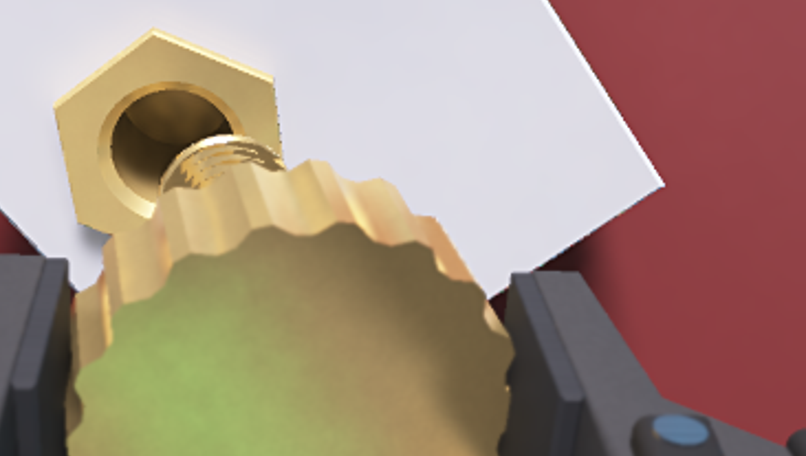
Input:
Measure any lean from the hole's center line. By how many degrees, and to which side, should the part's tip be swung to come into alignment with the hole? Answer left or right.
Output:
7 degrees, right
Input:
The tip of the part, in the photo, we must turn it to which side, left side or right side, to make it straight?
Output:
right
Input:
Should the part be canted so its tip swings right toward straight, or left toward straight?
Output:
Right
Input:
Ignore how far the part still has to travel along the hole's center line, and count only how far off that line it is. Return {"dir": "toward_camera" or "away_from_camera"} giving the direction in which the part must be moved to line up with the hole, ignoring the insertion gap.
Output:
{"dir": "away_from_camera"}
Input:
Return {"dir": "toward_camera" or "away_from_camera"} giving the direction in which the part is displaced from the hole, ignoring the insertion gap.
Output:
{"dir": "toward_camera"}
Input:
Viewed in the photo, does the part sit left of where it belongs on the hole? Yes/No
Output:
No
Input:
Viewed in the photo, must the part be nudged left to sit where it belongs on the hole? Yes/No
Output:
Yes
